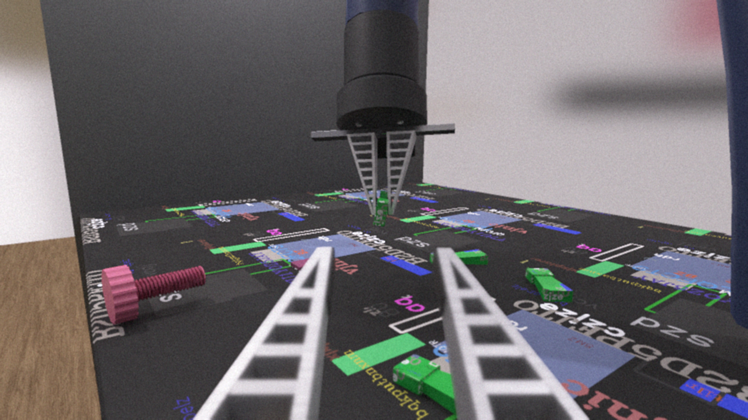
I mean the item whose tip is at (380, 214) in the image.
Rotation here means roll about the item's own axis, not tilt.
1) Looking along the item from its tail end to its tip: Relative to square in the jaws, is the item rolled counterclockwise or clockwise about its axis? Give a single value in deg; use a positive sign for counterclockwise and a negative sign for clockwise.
12
